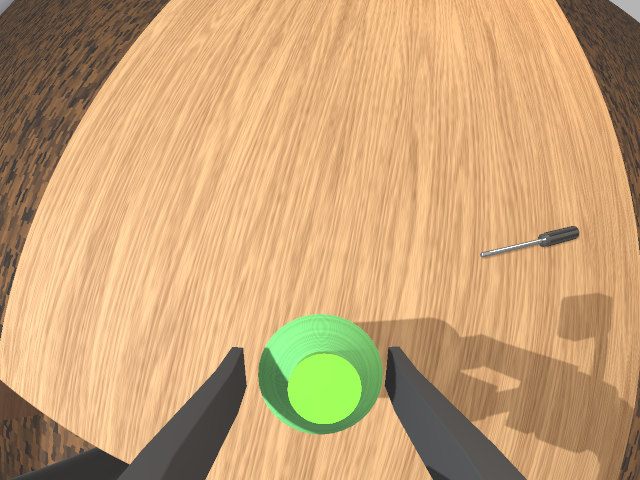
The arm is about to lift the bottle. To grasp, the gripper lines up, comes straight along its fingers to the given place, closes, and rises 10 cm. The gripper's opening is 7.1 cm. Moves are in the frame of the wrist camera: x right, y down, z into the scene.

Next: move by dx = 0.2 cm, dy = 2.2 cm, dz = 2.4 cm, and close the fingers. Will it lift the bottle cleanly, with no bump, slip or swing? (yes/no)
yes
